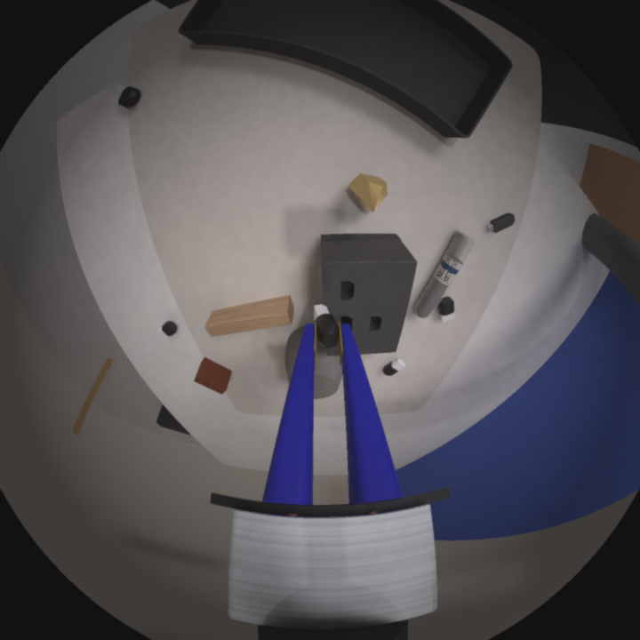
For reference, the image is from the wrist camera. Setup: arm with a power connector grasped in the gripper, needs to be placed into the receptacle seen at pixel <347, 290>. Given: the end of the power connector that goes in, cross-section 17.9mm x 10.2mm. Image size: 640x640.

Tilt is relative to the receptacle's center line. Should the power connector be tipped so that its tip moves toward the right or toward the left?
Its tip should move toward the right.
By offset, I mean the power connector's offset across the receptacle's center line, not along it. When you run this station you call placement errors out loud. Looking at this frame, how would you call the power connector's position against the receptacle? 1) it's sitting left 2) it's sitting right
1
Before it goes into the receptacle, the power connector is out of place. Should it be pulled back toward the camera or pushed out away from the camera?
Pulled back
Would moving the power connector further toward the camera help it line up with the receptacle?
Yes
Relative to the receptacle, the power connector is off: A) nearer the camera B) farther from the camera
B
